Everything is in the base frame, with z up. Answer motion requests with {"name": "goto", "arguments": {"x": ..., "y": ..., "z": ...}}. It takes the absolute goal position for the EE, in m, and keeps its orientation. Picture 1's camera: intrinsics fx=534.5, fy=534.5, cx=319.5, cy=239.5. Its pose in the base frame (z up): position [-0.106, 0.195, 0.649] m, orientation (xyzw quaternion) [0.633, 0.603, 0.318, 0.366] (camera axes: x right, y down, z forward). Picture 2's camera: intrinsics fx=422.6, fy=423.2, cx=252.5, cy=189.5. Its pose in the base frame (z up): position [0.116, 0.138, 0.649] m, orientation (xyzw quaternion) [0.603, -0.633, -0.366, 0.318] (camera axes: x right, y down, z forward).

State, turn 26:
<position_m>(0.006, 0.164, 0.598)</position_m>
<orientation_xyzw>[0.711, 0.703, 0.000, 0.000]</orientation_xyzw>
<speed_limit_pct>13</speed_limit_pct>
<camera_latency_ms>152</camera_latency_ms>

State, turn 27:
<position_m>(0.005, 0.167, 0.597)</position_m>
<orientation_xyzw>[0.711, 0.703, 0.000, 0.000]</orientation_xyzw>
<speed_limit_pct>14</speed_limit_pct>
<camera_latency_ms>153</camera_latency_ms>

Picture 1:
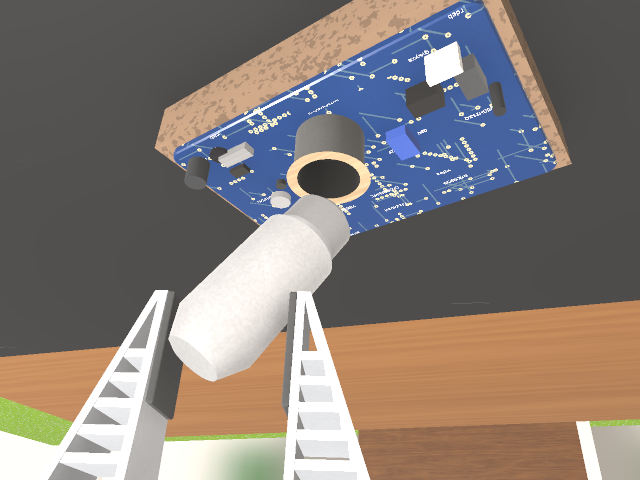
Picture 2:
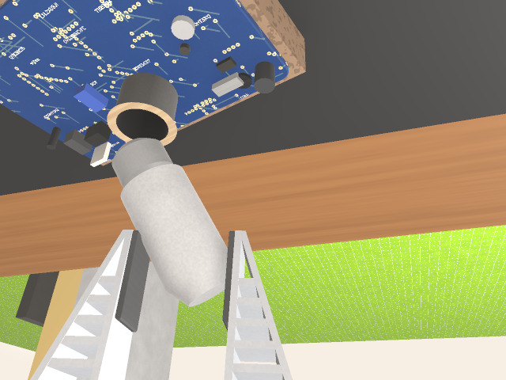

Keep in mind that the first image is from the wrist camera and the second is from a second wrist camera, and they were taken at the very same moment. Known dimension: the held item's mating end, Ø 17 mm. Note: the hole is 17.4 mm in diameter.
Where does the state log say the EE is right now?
(0.005, 0.167, 0.597)
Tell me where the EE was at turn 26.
(0.006, 0.164, 0.598)
